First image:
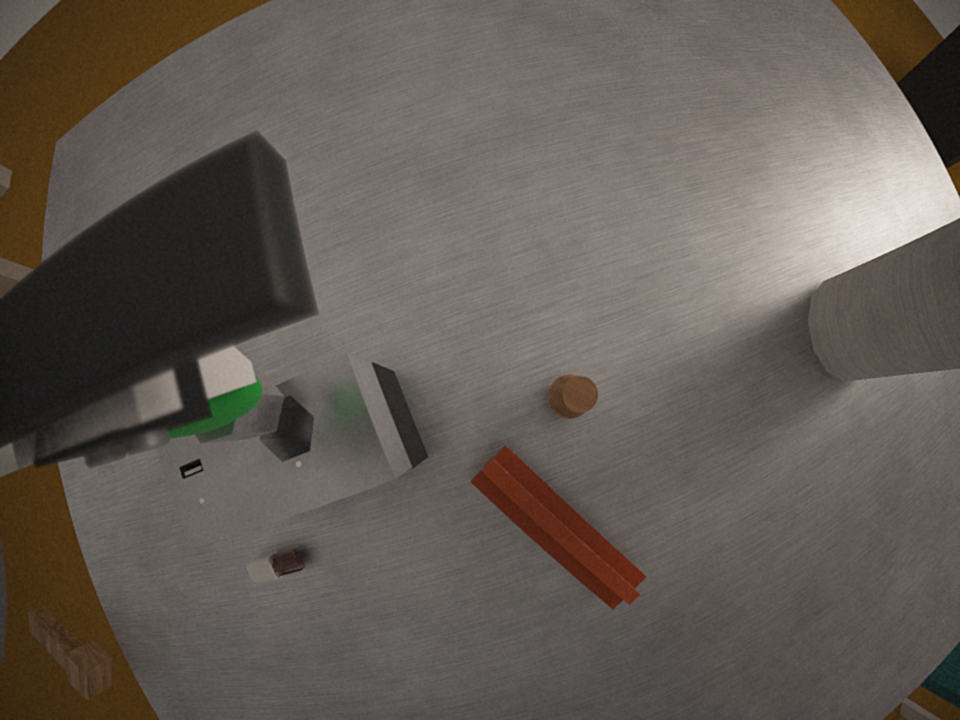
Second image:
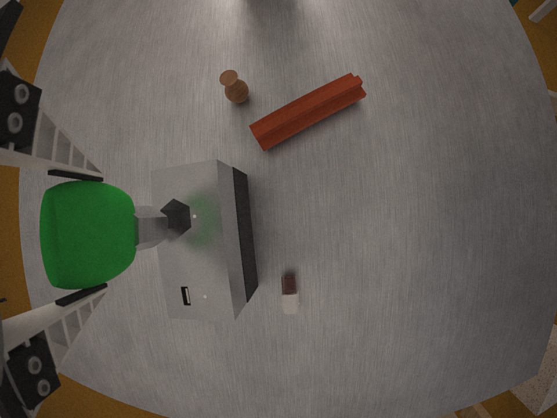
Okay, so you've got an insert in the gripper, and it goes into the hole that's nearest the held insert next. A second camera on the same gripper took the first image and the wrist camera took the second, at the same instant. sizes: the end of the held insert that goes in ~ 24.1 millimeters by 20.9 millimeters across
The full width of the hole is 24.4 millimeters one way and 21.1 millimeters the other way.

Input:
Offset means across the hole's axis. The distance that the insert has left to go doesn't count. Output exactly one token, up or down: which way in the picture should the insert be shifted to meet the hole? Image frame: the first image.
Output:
down
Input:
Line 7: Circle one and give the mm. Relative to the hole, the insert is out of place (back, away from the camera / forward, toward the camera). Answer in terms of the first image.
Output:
Back, away from the camera, 6.8 mm
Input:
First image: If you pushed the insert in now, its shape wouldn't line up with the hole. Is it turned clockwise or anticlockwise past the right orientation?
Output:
It's turned clockwise past it.
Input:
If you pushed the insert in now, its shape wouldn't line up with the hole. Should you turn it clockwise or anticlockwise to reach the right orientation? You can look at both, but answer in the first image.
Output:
Turn it anticlockwise.
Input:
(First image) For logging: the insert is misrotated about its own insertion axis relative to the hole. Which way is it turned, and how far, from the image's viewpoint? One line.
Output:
clockwise 6 degrees
